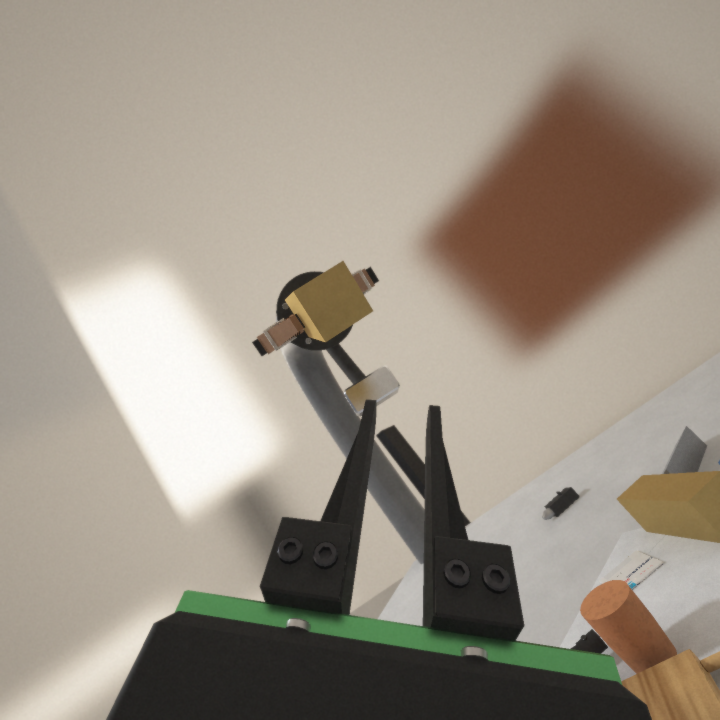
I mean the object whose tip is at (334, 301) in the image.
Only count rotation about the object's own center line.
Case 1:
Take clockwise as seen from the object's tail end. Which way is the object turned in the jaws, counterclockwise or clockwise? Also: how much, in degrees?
0°
